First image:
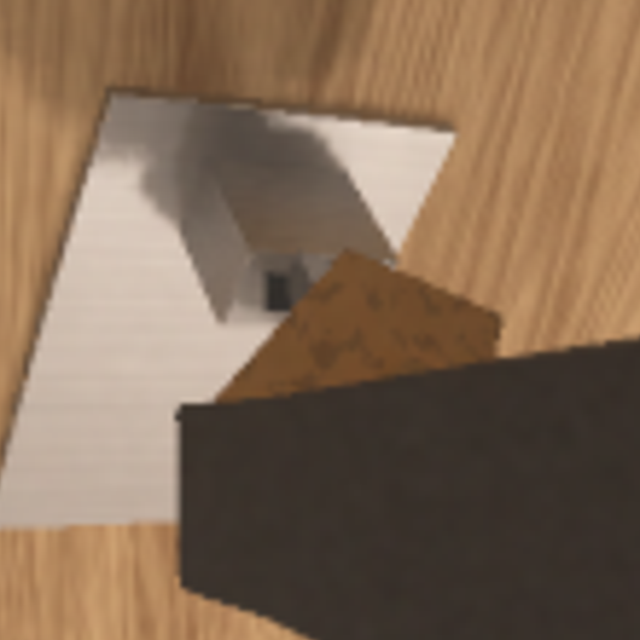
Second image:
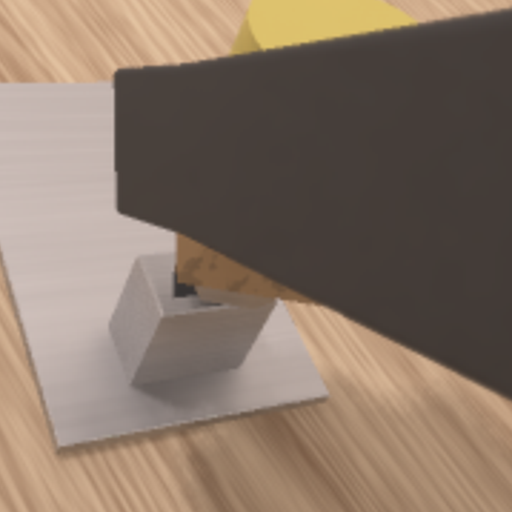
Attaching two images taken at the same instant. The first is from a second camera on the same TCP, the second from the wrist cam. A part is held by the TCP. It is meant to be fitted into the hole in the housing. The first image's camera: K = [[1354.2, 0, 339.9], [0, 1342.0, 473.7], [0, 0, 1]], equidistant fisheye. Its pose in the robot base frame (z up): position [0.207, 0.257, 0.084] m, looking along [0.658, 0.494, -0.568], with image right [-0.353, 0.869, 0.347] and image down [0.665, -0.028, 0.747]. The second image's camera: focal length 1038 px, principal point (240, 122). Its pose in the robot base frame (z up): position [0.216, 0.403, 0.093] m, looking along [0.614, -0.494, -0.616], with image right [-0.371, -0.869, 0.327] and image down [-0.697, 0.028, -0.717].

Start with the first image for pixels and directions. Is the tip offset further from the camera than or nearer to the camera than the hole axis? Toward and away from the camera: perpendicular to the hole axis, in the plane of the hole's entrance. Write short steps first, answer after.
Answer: The first image: tip at (316, 269), hole at (310, 294)
The second image: tip at (226, 296), hole at (208, 277)
Let g be the gap along the axis, d the offset away from the first image's camera, and s the offset to the right in the first image
s ≈ 1.9 mm
In the first image it looks -2.2 mm out along the axis: 0.74 g + 0.67 d - 0.01 s = -2.2
In the second image it looks 3.6 mm across the axis (right is positive): -0.99 d - 0.14 s = 3.6
Solving: g = 0.6 mm, d = -3.9 mm
So: Nearer
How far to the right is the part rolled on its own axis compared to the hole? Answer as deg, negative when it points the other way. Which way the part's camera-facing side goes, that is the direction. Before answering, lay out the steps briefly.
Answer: Across its tip, its midline runs from (308, 279) to (325, 260)
Matched to the hole, that would run from (312, 279) to (321, 259)
So it's rolled about 19° to the right
So: 19
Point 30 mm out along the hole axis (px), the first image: (409, 488)
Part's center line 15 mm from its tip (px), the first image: (364, 361)
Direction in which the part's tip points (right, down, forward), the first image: [-0.35, -0.75, 0.57]
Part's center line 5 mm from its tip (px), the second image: (237, 275)
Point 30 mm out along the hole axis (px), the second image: (279, 134)
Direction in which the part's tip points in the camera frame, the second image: [-0.33, 0.72, 0.62]
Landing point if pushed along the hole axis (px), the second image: (225, 298)
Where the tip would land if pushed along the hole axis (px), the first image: (315, 266)
